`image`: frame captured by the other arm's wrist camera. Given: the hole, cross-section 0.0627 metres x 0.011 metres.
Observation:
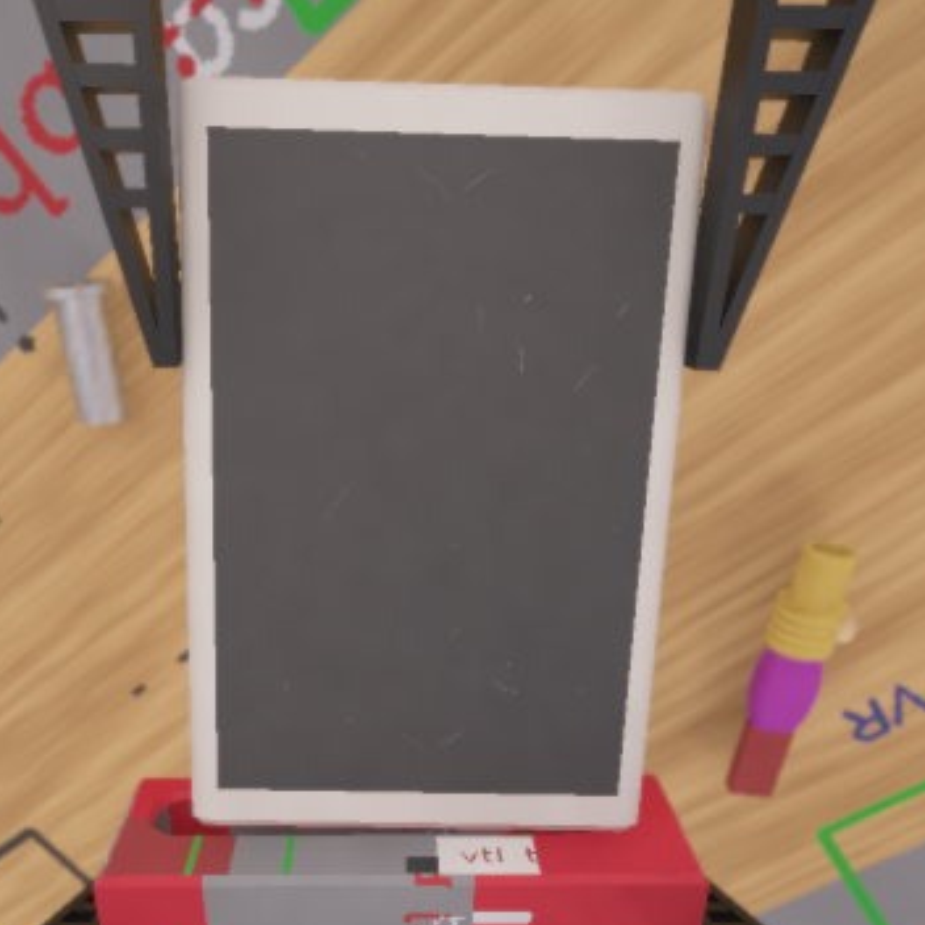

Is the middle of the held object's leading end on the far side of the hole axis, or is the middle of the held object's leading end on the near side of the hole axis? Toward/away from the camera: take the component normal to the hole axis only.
near side
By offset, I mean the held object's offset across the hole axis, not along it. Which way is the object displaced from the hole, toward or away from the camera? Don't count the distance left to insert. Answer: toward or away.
toward
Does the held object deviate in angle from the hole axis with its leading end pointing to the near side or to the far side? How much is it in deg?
15 degrees to the near side
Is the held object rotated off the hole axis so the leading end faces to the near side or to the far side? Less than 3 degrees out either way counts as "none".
near side
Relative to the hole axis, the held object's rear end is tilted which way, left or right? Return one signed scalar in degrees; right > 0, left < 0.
2
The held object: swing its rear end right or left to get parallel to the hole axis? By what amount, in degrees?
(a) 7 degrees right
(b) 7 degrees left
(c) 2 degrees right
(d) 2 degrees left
d
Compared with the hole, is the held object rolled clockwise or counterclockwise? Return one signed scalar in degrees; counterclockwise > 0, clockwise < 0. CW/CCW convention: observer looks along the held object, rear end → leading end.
2
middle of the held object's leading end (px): (414, 822)
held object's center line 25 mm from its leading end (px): (422, 633)
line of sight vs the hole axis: 59 degrees
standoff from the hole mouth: 2.1 mm
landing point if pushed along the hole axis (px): (414, 835)
